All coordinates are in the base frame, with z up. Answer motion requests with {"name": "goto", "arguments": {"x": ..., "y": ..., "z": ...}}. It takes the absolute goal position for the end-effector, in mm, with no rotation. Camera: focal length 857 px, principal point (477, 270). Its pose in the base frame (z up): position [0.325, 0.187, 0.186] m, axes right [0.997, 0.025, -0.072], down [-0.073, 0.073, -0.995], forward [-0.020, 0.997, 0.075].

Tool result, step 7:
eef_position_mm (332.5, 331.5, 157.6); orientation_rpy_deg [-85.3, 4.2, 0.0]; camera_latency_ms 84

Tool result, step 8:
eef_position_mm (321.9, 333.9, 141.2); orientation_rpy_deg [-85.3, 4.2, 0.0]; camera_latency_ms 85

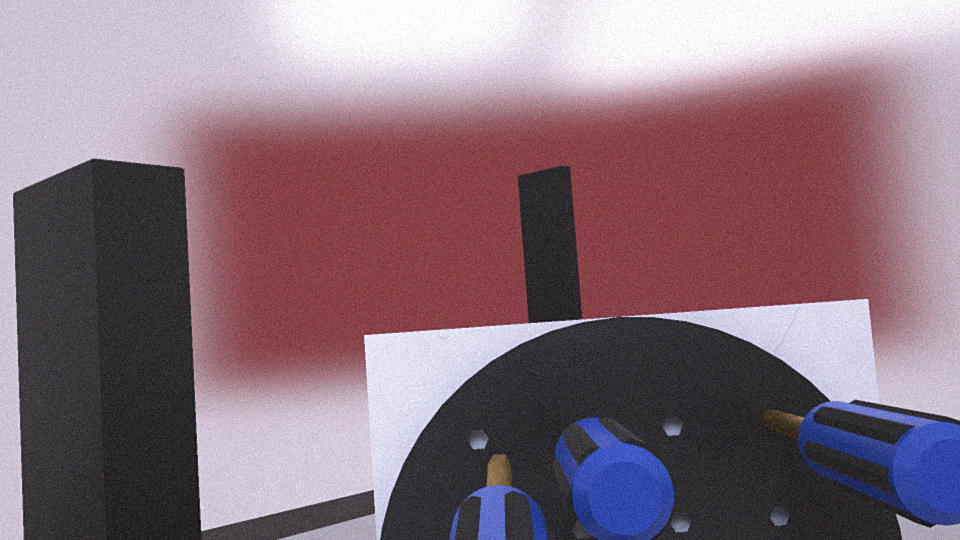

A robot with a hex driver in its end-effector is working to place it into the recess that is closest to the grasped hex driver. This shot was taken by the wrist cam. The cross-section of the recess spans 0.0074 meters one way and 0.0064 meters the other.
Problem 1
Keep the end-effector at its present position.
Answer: {"name": "goto", "arguments": {"x": 321.9, "y": 333.9, "z": 141.2}}
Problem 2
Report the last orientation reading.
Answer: [-85.3, 4.2, 0.0]
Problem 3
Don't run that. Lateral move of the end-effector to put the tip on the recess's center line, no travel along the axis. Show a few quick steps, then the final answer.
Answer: Now at (321.9, 333.9, 141.2)
Move by (-6.8, 0.0, 3.0)
x: 321.9 - 6.8 = 315.1
y: 333.9 + 0.0 = 333.9
z: 141.2 + 3.0 = 144.2
=> {"name": "goto", "arguments": {"x": 315.1, "y": 333.9, "z": 144.2}}
